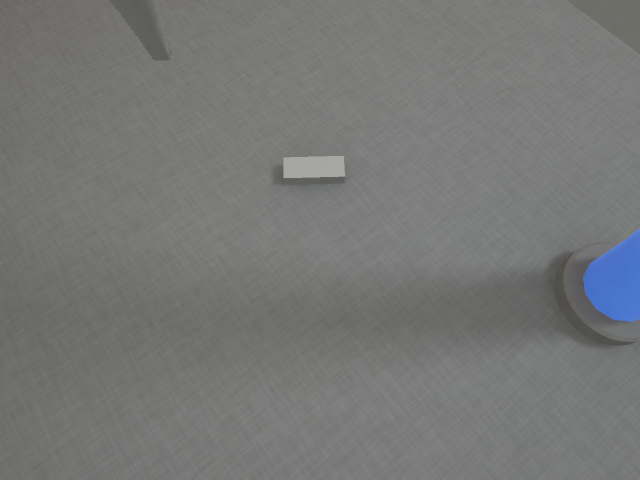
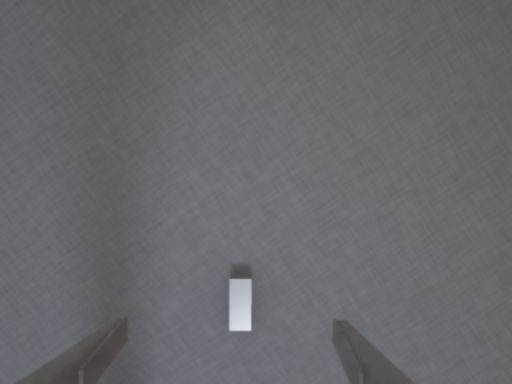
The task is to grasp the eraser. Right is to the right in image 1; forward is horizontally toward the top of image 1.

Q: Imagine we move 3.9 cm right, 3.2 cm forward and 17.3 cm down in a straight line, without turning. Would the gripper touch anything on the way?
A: No
